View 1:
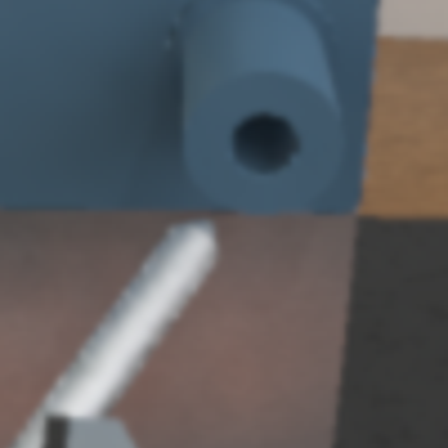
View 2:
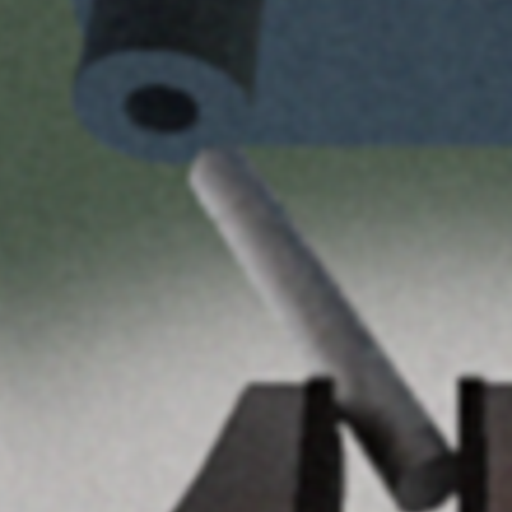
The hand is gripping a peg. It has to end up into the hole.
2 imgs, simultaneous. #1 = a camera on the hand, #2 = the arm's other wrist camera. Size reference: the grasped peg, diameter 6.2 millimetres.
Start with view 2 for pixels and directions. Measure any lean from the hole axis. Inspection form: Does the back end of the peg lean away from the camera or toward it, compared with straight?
The back end leans 23° toward the camera.

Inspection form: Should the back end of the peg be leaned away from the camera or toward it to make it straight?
The back end should be leaned 23° away from the camera.

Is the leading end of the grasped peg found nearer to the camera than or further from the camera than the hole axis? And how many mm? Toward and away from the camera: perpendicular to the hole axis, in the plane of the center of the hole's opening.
6.8 mm nearer

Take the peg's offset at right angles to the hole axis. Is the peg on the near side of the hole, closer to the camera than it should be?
Yes

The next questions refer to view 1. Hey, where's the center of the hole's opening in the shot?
(263, 145)

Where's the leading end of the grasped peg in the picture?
(207, 225)

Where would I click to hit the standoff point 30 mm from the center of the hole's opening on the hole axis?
(280, 279)

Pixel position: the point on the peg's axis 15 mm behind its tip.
(143, 313)

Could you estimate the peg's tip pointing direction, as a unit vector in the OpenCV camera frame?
[0.49, -0.71, 0.51]

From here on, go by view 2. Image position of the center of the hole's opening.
(162, 110)

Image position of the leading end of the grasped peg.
(208, 153)

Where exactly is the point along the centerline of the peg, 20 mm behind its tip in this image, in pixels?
(283, 265)

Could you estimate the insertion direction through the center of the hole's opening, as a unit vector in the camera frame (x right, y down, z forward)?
[0.00, -0.80, 0.60]

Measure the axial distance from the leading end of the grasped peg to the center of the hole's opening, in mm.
10.0

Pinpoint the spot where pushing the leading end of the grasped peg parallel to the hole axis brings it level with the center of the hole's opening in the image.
(218, 77)

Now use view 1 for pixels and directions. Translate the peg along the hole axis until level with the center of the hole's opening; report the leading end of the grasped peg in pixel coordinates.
(206, 183)

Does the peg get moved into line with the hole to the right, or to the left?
right

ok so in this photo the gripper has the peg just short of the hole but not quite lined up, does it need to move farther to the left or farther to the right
farther to the right
